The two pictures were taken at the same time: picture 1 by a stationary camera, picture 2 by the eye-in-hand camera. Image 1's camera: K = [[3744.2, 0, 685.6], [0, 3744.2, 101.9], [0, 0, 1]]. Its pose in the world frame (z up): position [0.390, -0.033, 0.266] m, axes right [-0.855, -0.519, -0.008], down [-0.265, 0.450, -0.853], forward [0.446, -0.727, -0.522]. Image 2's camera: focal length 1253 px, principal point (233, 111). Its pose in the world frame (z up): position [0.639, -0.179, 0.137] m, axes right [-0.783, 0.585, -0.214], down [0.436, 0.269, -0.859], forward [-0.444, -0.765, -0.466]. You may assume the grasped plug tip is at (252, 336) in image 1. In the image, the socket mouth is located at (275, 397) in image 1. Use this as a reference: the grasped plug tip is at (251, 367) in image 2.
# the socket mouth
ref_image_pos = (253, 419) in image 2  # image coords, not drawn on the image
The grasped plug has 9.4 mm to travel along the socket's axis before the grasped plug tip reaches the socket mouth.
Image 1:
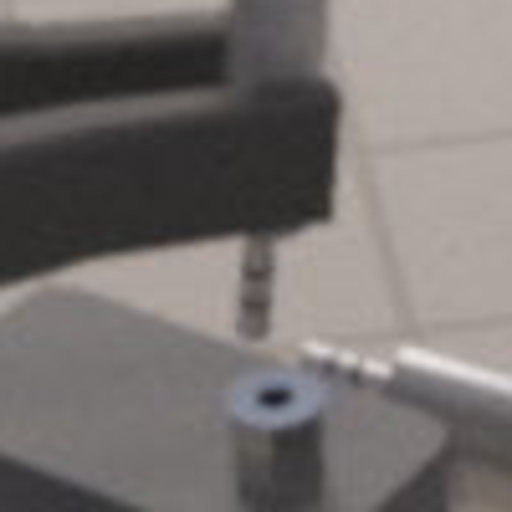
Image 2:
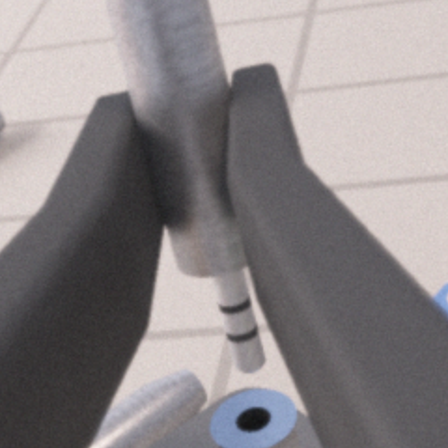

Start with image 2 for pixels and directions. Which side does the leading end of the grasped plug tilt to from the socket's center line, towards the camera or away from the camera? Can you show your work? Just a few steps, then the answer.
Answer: Leading end at (251, 367)
30 mm back along its center line: (186, 114)
If it were straight, that would be at (187, 132)
The difference has a component of 20.4 px away from the camera
At about 4.7 px/mm, that's 20.4 / 4.7 = 4.3 mm
Its rear end leans asin(4.3 / 30) = 8° that way, so its leading end points towards the camera
Answer: Towards

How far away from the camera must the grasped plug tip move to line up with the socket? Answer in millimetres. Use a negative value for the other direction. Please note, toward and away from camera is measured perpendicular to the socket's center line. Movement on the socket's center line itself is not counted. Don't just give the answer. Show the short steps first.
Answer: Image 2: leading end at (251, 367), socket at (253, 419)
Image 1: leading end at (252, 336), socket at (275, 397)
Let g be the gap along the axis, d the offset away from image 2's camera, and s the offset to the right in image 2
s ≈ 1.3 mm
In image 2 it looks 5.4 mm out along the axis: 0.75 g + 0.66 d = 5.4
In image 1 it looks -1.8 mm across the axis (right is positive): 0.92 d + 0.4 s = -1.8
Solving: g = 9.4 mm, d = -2.5 mm
Answer: 2.5

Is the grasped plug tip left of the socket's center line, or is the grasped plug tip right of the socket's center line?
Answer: Right

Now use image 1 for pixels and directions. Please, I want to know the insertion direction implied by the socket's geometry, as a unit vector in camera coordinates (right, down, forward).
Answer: [0.01, 0.85, 0.52]

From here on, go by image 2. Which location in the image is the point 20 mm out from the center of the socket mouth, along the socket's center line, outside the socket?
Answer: (214, 279)

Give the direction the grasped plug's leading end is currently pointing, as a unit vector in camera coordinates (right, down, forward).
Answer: [0.22, 0.92, 0.33]

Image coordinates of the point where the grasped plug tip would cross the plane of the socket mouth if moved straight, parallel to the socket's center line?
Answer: (268, 431)

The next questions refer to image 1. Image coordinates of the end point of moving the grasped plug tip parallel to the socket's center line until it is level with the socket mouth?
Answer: (258, 411)
